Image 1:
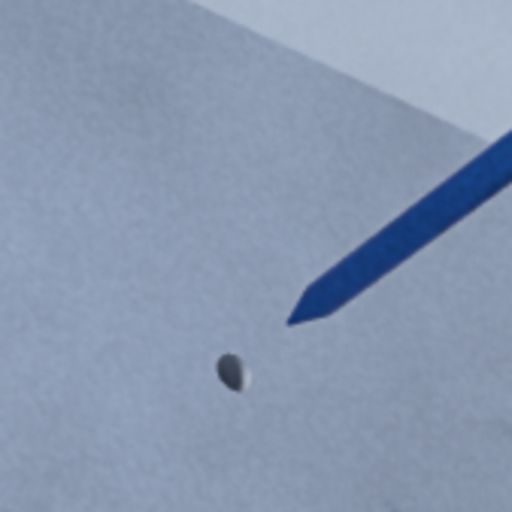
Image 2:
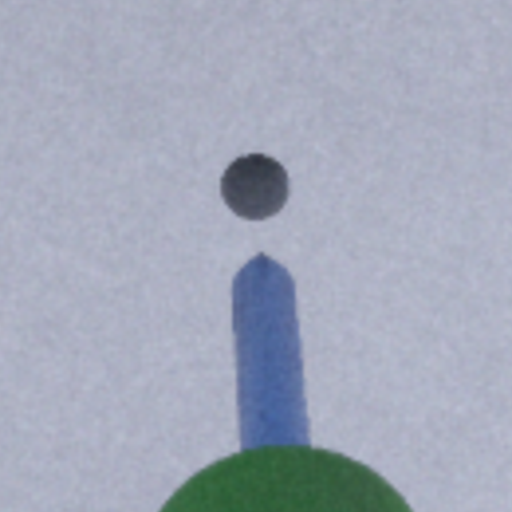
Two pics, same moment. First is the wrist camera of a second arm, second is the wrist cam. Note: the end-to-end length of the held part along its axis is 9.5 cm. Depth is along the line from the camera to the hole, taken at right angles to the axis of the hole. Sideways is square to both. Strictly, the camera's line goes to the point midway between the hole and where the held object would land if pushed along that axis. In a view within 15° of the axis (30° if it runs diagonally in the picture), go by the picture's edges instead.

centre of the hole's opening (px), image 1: (234, 372)
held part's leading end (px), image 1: (287, 323)
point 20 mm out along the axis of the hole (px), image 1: (383, 261)
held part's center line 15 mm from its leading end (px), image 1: (403, 237)
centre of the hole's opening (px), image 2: (255, 187)
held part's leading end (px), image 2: (260, 256)
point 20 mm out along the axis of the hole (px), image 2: (253, 333)
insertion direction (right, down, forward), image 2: [-0.03, -0.41, 0.91]
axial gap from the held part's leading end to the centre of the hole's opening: 0.0085 m
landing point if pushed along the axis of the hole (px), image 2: (261, 197)
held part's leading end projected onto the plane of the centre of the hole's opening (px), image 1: (228, 368)

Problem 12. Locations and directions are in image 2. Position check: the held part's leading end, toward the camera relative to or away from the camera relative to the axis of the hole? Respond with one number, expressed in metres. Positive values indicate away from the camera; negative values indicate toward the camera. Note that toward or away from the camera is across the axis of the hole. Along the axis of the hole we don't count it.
0.0005

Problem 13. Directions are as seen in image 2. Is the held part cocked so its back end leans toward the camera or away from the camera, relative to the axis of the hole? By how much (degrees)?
0 degrees
